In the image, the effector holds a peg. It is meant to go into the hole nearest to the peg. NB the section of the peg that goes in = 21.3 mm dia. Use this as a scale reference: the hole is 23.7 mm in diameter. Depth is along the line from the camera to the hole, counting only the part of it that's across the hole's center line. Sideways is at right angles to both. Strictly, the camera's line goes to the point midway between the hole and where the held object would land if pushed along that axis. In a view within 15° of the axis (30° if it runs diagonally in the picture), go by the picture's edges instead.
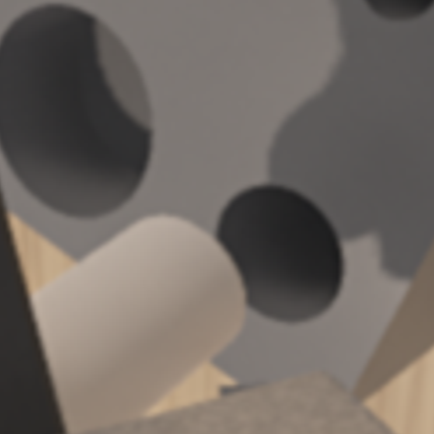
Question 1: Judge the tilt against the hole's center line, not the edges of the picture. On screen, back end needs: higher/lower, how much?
Higher, 7°
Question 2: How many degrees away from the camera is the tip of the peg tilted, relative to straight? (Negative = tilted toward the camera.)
-3°
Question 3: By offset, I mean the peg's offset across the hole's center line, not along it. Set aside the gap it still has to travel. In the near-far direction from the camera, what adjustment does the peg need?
Move it farther from the camera.
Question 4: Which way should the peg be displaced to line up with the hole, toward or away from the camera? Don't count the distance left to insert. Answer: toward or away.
away
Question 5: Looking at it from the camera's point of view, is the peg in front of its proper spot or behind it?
front
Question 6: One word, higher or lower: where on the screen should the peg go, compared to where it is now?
lower
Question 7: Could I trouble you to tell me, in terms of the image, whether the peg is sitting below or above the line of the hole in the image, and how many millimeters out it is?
Above, 3.2 mm
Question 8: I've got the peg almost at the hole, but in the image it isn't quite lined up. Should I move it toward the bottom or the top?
bottom
